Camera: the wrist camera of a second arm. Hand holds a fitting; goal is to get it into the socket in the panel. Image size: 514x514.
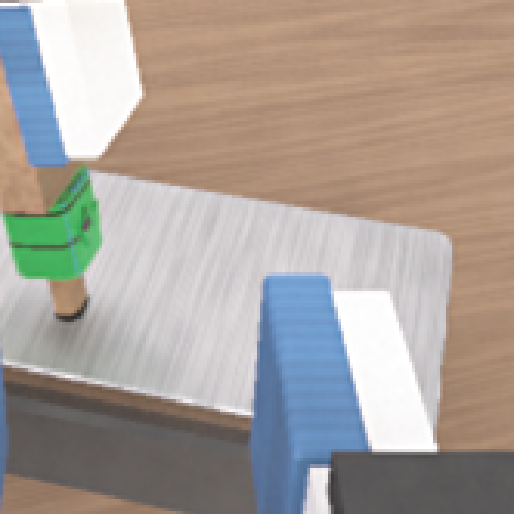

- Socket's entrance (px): (71, 305)
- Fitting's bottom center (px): (71, 302)
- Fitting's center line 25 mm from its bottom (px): (43, 185)
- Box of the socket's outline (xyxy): [53, 289, 89, 321]
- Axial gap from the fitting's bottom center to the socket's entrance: 0.8 mm
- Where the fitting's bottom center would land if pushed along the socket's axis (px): (71, 305)
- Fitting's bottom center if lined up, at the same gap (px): (71, 302)
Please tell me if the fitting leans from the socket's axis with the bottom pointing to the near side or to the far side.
Near side
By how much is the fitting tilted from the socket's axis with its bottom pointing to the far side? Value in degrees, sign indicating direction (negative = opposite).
-9
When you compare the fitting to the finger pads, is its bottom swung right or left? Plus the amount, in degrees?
Left, 1°
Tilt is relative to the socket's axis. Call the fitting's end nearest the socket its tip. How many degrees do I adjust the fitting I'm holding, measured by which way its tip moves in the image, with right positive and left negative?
-10°
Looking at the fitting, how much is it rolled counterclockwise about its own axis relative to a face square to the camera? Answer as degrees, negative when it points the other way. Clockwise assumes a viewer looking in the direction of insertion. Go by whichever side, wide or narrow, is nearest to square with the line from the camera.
-29
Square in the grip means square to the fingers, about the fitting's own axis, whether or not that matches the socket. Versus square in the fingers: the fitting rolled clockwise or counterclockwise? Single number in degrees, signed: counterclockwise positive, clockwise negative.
0
